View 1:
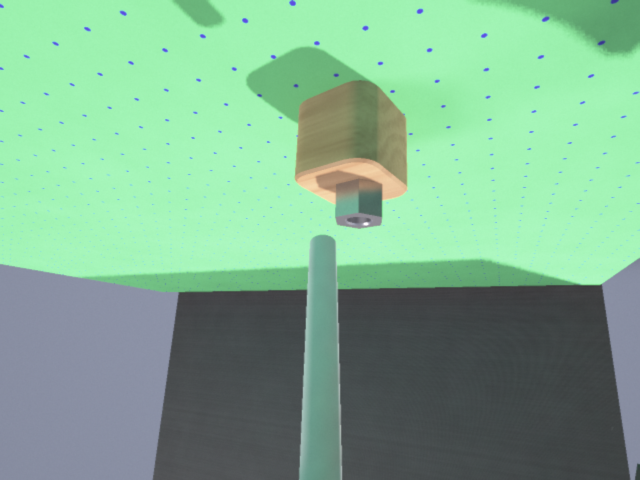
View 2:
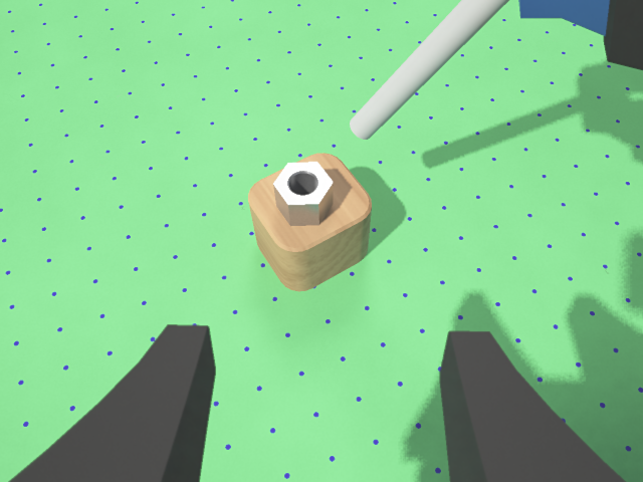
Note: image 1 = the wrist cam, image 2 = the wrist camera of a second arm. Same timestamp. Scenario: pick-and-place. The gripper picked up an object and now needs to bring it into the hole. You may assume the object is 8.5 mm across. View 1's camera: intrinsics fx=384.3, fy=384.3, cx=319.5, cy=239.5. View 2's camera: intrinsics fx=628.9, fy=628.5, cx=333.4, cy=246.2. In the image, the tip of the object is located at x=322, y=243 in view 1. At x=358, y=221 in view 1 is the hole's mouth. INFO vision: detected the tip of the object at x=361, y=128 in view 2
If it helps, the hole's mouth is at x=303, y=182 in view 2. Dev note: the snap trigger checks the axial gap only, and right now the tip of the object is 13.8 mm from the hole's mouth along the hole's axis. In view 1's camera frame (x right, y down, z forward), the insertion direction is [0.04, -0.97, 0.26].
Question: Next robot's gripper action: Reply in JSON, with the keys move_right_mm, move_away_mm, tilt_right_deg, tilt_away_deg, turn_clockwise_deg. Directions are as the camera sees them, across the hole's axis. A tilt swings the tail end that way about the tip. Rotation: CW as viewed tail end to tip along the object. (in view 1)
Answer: {"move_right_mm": 12.0, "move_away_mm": 18.5, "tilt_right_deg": -3, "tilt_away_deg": 29, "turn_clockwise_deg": 0}
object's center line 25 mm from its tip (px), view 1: x=322, y=310
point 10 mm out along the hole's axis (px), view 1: x=358, y=247
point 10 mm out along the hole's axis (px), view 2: x=301, y=163
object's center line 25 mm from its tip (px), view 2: x=406, y=81
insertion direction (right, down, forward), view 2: [0.00, 0.51, 0.86]
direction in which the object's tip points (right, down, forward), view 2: [-0.49, 0.39, 0.78]
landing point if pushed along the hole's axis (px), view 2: x=359, y=155
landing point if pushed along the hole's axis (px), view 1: x=324, y=202
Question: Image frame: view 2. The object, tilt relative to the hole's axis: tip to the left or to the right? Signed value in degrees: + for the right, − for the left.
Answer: -29.3
